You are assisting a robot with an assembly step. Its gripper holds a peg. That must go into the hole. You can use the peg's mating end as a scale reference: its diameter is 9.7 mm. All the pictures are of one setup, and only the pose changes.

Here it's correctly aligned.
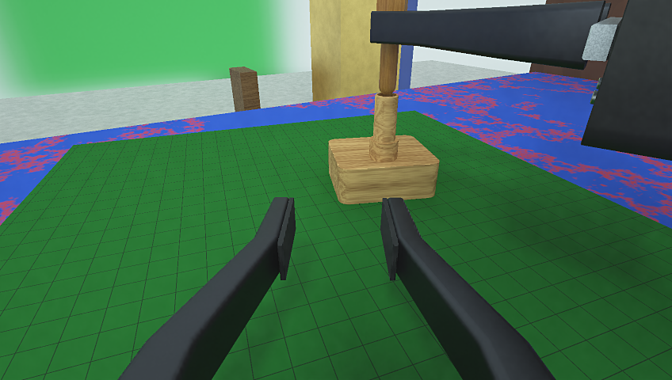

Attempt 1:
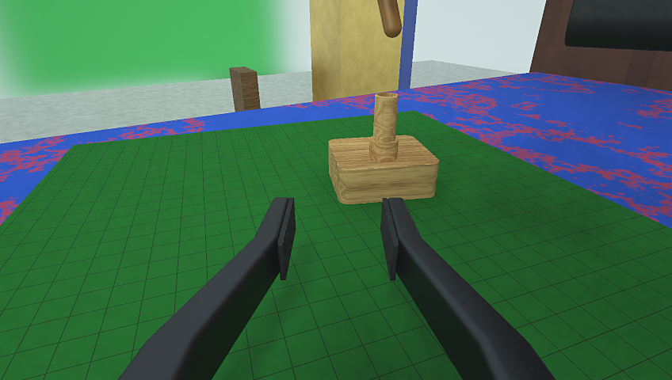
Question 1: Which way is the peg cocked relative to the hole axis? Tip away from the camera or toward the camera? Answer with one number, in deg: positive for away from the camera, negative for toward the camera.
-11

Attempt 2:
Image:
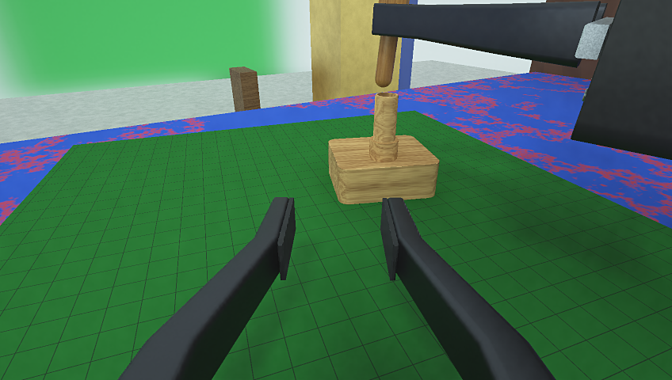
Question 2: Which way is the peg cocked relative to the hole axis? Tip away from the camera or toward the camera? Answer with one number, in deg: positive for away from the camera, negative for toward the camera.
-4

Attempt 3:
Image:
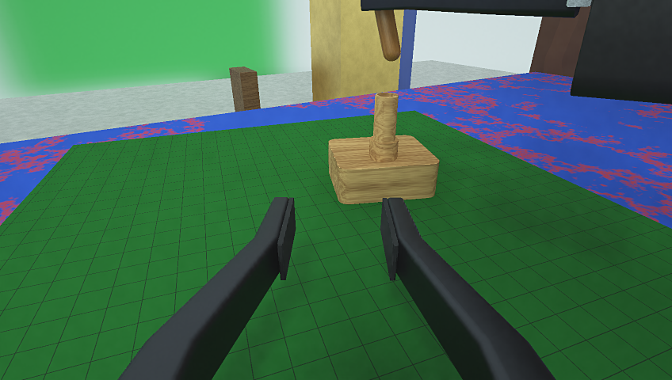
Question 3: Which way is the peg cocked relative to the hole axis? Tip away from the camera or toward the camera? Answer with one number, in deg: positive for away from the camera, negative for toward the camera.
-8

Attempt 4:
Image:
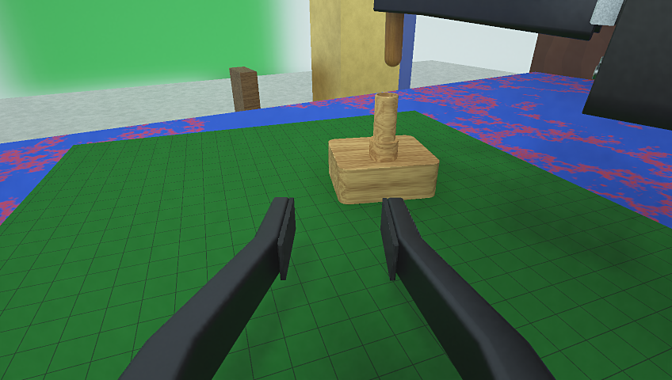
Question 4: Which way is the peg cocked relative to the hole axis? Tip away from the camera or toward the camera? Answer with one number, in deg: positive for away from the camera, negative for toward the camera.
2
